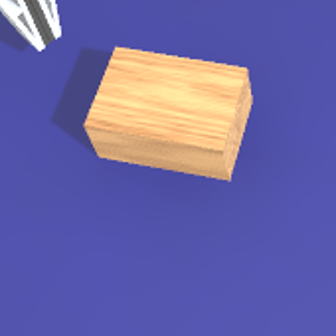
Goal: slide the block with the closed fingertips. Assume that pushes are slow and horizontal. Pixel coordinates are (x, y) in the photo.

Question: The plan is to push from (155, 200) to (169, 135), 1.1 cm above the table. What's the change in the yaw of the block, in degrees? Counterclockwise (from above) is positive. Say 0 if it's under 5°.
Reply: 0
